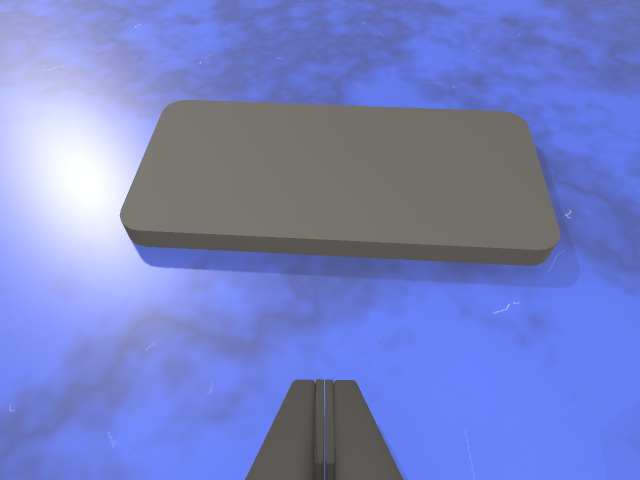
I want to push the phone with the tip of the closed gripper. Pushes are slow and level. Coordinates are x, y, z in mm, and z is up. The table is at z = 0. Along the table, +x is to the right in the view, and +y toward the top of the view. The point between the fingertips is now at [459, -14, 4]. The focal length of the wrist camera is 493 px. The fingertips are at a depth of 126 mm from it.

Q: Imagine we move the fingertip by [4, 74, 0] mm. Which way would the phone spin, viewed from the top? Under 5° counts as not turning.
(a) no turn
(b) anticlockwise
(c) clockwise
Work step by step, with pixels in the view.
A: The push goes from [324, 395] to [333, 185].
In the view, it goes mostly up.
The center of mass is at [338, 173].
The push's line passes through the center of mass.
Pushing up, through the center of mass, slides it with almost no turn.
Answer: a
